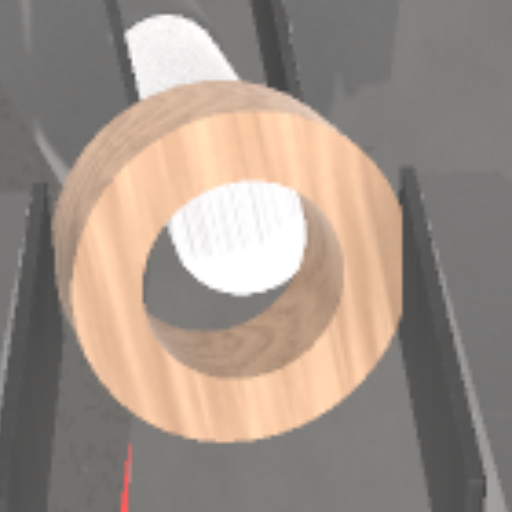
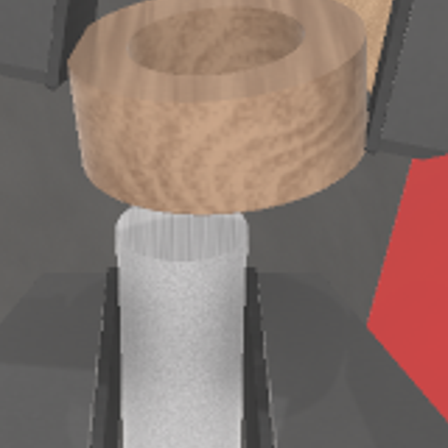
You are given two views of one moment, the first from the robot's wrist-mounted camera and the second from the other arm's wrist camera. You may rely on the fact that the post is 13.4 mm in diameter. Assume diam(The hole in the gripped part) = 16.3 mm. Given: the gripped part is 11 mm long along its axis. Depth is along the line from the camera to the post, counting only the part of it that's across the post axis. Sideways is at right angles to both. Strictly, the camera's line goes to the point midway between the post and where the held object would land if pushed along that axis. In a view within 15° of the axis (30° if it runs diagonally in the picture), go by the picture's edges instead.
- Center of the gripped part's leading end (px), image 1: x=211, y=240
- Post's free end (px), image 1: x=246, y=223
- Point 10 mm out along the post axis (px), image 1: x=264, y=259
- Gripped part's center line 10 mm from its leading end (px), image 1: x=241, y=278
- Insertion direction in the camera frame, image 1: [-0.14, -0.38, 0.92]
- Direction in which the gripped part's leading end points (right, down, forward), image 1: [-0.24, -0.36, 0.90]
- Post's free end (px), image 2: x=181, y=227
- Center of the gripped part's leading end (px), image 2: x=224, y=147
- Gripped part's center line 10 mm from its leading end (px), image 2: x=216, y=48
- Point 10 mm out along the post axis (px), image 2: x=181, y=138
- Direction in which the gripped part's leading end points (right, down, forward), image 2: [0.10, 0.81, 0.58]
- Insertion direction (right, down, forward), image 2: [0.00, 0.80, 0.60]
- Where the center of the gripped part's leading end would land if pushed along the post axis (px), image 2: x=222, y=242
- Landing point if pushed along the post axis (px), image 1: x=195, y=203
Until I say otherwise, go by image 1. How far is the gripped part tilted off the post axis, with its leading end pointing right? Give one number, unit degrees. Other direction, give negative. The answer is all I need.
-5
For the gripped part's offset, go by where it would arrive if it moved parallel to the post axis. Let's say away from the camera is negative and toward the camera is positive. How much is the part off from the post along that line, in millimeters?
+4 mm
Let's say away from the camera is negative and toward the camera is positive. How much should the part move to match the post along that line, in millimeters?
-4 mm
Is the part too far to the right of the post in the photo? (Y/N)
N
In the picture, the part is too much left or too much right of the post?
Too much left
